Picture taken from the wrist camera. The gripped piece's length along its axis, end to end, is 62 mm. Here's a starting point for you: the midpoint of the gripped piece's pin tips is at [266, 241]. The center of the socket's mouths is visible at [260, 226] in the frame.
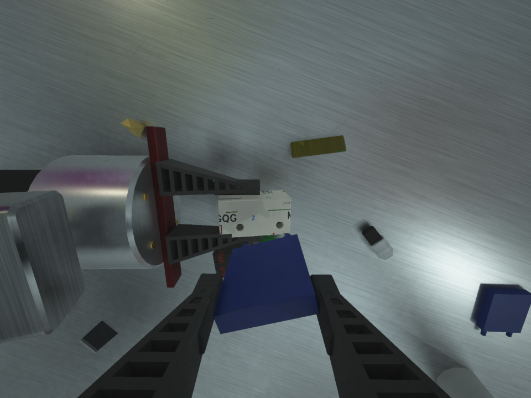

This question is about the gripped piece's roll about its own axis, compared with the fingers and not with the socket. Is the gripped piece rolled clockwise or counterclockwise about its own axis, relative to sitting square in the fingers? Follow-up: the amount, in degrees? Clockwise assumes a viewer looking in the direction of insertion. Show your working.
Across its tip, its midline runs from [242, 246] to [291, 235]
Square in the fingers, that would run from [241, 241] to [291, 241]
So it's rolled about 15° counterclockwise
=> Counterclockwise, 15°
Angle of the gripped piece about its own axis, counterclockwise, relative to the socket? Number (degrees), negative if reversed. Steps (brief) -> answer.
Across its tip, its midline runs from [242, 246] to [291, 235]
Matched to the socket, that would run from [241, 241] to [291, 241]
So it's rolled about 15° counterclockwise
=> 15
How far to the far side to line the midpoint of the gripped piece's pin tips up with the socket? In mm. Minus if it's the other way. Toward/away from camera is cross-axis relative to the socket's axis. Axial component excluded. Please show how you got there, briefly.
Tip at [266, 241], socket at [260, 226]
Gap along the axis ≈ 13.6 mm
Pushed straight in, it lands at [263, 232]
Its miss has a component of 7.1 px to the far side
Scale that way ≈ 1.29 px/mm
Offset = 7.1 / 1.29 = 5.5 mm
=> -5.5
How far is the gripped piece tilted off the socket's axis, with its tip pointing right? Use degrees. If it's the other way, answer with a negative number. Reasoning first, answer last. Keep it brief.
Tip at [266, 241]
50 mm back along its center line: [266, 294]
If it were straight, that would be at [285, 291]
The difference has a component of 18.7 px left
At about 2.3 px/mm, that's 18.7 / 2.3 = 8.1 mm
Its tail end leans asin(8.1 / 50) = 9° that way, so its tip points right
=> 9
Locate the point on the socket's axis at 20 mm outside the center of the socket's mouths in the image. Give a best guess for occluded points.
[264, 238]
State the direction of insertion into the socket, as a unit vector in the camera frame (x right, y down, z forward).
[-0.16, -0.26, 0.95]
